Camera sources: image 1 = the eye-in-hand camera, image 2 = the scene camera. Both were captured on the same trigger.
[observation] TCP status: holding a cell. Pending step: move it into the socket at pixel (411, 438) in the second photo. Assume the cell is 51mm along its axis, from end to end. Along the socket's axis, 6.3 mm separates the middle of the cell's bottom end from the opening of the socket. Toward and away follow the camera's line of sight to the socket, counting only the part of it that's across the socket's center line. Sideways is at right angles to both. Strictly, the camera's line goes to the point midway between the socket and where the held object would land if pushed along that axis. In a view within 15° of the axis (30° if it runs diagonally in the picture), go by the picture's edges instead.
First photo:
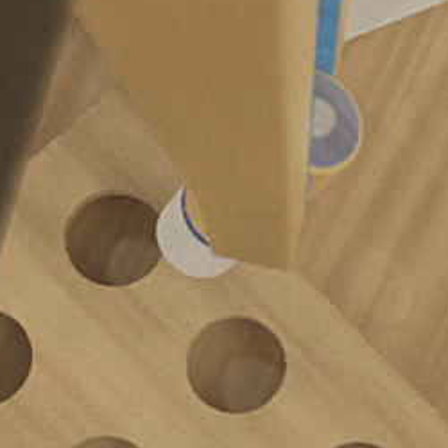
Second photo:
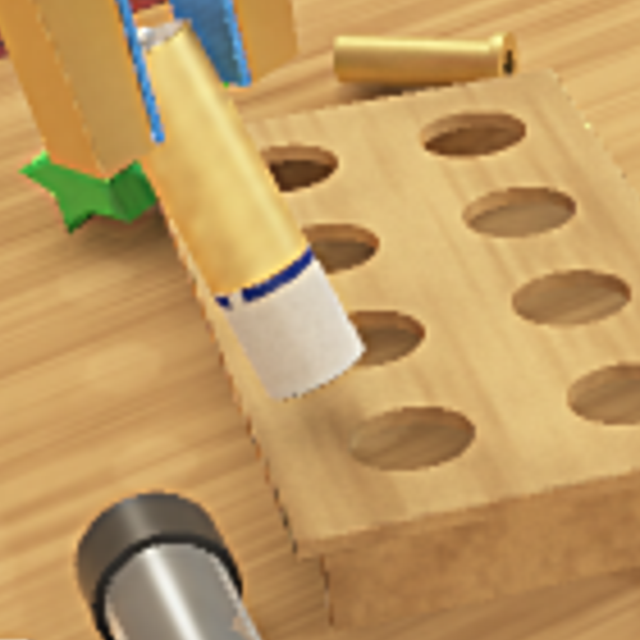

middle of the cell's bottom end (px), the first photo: (198, 237)
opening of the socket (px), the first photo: (114, 237)
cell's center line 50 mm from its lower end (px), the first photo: (314, 119)
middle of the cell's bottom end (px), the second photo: (316, 373)
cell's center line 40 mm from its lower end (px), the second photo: (175, 112)
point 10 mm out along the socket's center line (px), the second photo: (402, 372)
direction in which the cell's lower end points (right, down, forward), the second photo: [0.41, 0.84, 0.36]
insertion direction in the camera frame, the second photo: [0.05, 0.86, 0.51]
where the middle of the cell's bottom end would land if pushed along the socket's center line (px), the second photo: (322, 414)
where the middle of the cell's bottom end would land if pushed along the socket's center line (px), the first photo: (201, 247)
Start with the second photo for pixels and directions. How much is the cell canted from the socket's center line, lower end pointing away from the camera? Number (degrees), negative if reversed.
-11
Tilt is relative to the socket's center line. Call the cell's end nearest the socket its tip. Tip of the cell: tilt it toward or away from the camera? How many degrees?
Away, 11°
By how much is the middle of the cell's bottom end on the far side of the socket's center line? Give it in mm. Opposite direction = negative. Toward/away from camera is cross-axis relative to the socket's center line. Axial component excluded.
9.8
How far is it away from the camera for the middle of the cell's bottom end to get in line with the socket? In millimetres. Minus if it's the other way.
-9.8
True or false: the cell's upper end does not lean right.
true
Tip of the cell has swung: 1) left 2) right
2
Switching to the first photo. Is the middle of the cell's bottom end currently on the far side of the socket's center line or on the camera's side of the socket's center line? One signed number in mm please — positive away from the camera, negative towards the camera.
-7.6
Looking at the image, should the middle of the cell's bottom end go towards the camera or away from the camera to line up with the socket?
away
